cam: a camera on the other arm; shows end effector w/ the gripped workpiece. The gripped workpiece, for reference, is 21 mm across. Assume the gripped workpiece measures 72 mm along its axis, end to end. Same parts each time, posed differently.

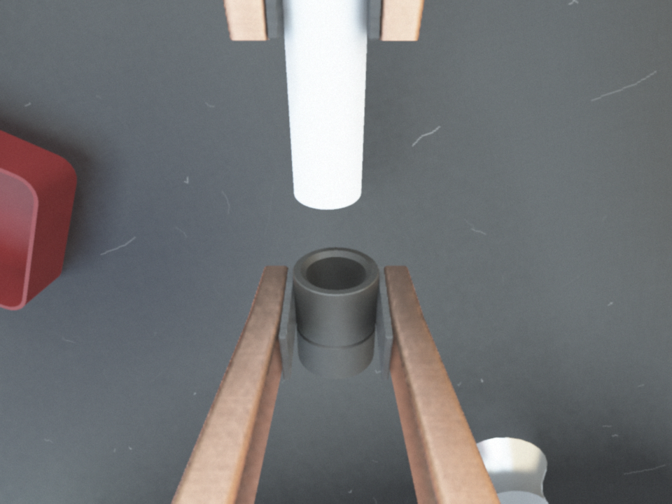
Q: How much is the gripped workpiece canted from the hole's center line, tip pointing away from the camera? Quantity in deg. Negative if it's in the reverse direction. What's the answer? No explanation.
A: 5

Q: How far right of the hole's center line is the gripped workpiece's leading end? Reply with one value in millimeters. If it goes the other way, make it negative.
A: -2.6

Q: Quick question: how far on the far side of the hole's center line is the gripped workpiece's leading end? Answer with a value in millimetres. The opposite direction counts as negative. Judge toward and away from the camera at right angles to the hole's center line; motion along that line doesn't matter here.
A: -0.3

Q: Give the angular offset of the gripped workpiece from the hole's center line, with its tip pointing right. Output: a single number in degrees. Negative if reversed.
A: 0
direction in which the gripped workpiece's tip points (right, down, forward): [0.00, 0.80, 0.60]

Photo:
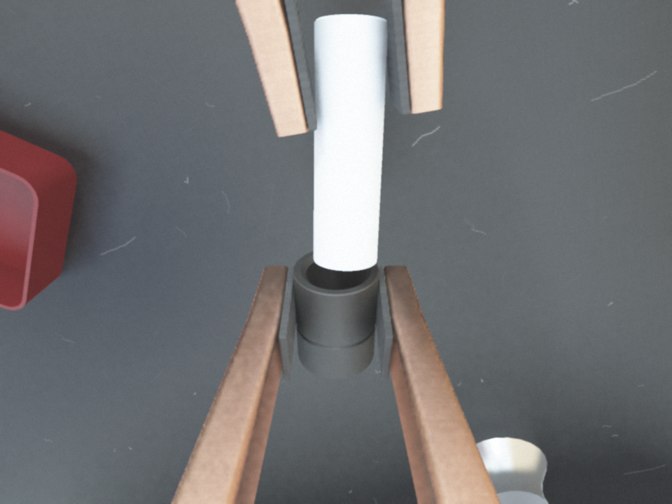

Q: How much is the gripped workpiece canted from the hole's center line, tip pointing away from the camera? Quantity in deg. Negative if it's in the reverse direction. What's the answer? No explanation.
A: -13

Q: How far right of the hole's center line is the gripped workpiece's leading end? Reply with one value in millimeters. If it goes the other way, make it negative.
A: 3.2

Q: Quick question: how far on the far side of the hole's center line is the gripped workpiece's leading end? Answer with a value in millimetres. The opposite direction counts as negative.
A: -4.3

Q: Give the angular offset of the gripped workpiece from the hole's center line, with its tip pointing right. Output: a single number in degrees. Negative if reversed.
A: -1
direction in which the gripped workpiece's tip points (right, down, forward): [-0.02, 0.95, 0.32]

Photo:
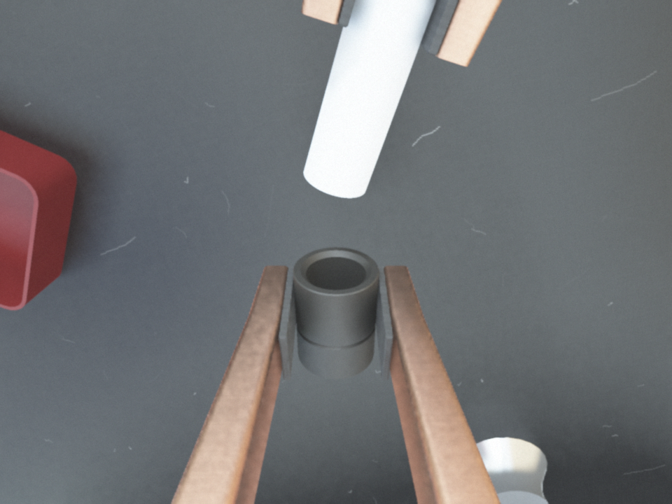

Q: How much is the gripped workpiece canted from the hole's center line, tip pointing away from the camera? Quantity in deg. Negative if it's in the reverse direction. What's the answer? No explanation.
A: 4

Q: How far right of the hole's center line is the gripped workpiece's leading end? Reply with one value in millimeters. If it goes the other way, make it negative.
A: -0.3

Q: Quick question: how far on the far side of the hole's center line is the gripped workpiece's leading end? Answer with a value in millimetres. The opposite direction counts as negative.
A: 5.6

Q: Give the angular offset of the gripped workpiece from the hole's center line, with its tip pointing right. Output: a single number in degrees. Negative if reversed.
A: -16
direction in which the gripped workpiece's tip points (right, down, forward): [-0.28, 0.78, 0.56]

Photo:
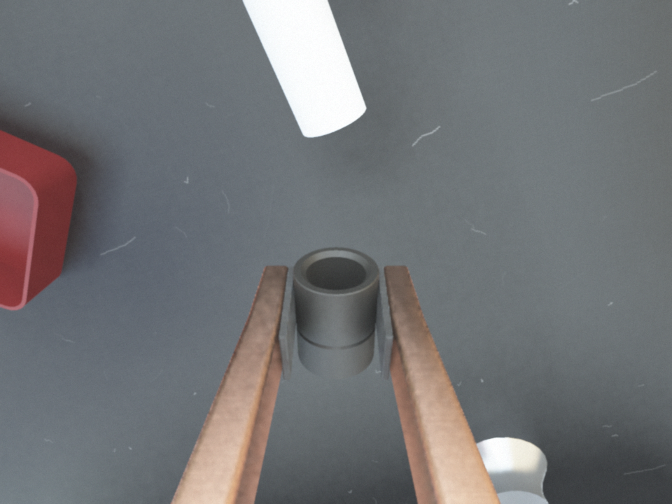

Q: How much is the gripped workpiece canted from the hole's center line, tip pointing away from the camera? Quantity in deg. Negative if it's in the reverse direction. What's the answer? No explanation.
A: 1

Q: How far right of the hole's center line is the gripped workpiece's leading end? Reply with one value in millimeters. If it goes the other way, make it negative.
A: -0.6

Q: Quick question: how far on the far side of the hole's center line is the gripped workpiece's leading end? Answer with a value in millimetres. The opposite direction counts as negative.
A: 9.3

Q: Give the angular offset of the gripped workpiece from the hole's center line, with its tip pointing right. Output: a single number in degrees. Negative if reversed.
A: 22
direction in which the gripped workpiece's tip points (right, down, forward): [0.37, 0.78, 0.51]

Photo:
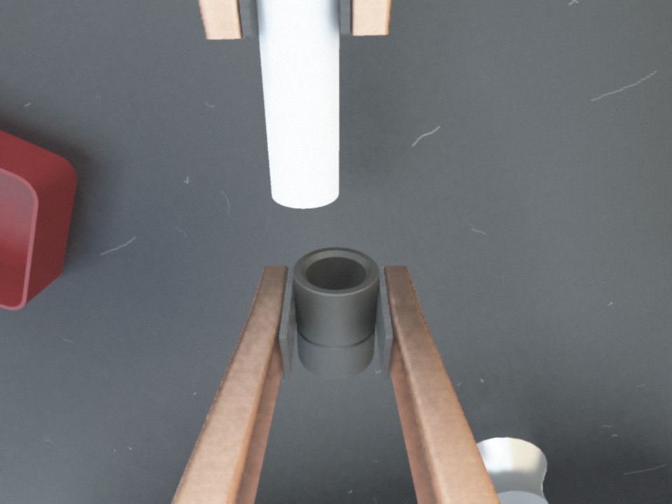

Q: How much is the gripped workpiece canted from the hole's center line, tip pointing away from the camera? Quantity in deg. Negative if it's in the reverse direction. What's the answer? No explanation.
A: 0

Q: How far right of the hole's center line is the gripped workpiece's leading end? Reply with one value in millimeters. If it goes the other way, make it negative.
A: -9.7

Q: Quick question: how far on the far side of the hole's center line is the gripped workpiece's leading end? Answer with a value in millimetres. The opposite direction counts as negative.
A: 0.4

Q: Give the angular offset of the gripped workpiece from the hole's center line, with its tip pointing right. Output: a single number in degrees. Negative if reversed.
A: 0
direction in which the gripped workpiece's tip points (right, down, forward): [0.00, 0.85, 0.53]

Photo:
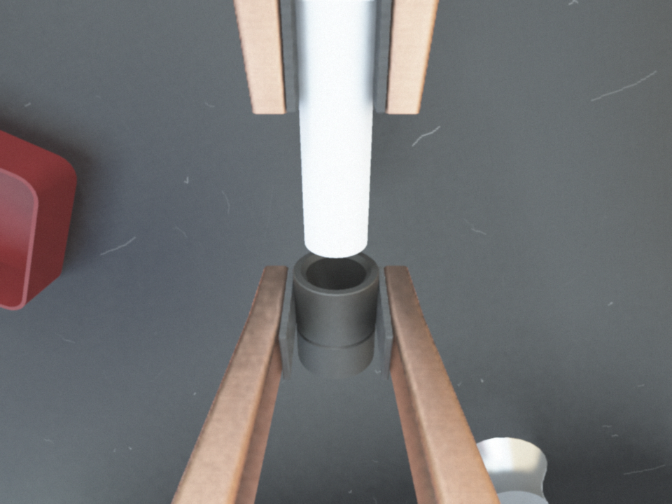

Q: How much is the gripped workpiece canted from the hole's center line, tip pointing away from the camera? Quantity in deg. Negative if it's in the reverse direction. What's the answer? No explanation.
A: 0

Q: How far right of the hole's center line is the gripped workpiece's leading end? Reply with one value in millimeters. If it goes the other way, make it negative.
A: 0.0

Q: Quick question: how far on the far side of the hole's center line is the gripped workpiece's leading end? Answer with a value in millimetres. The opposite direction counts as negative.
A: 0.0

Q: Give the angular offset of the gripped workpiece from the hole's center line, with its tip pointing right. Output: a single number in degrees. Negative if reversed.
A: 0
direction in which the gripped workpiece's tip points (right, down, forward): [0.00, 0.85, 0.53]

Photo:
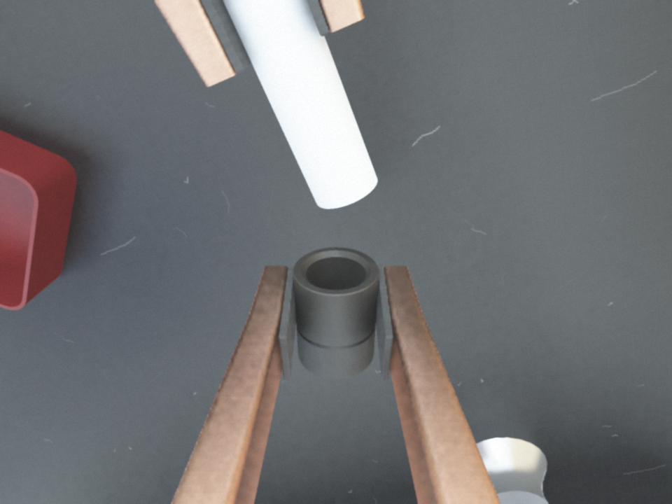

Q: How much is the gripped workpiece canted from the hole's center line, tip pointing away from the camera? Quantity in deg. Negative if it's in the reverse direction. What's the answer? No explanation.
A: 1

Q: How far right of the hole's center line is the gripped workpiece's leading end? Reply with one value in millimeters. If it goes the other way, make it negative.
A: 3.4

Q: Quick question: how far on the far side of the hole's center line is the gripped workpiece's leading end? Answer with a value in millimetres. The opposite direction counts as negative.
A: 3.1

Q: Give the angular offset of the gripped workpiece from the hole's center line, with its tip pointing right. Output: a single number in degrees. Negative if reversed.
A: 22
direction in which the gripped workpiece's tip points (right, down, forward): [0.37, 0.79, 0.50]

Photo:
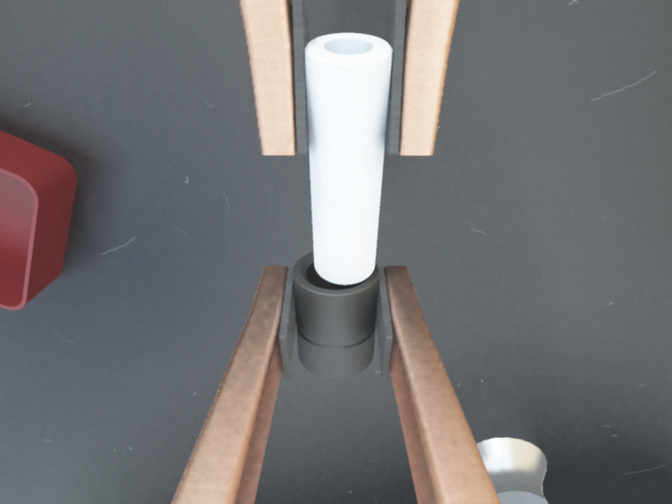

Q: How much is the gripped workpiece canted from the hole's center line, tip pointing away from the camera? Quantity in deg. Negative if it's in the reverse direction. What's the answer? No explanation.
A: 11

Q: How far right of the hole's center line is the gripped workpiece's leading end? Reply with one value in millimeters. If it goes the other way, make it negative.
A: 3.0

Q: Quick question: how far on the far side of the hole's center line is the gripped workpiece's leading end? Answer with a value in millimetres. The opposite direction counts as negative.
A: -0.3
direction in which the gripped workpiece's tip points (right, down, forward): [0.00, 0.73, 0.68]
